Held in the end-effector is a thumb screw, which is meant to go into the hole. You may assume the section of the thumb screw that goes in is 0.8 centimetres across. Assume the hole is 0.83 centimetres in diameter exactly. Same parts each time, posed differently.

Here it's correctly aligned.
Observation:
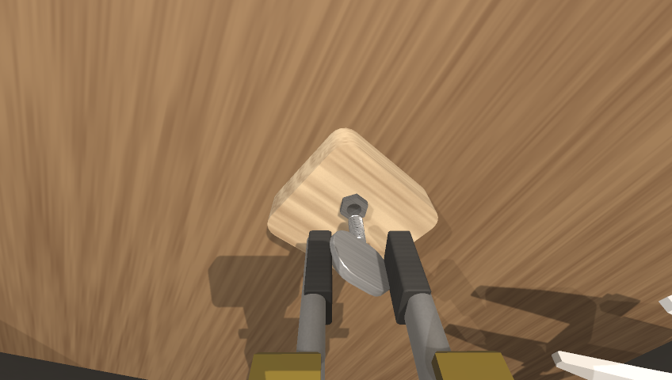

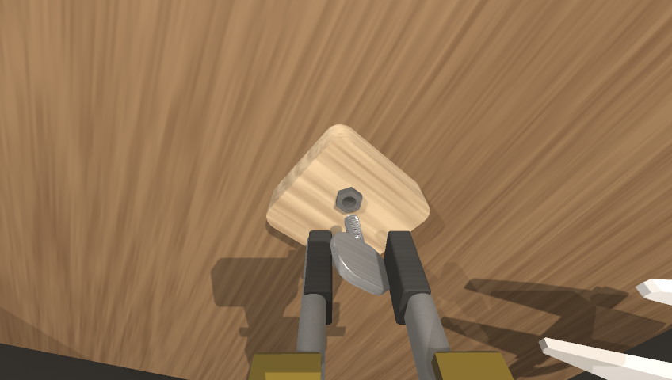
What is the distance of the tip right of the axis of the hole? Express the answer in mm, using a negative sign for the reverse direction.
0
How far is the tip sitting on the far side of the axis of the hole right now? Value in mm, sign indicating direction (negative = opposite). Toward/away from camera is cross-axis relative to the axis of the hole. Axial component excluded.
-1
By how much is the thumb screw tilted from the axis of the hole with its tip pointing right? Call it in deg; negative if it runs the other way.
-4.7
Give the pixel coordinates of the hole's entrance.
[349, 202]
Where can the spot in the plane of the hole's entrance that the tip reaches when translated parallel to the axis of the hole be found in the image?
[349, 200]
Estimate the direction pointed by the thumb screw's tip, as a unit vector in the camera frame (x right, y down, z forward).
[-0.10, -0.56, 0.82]
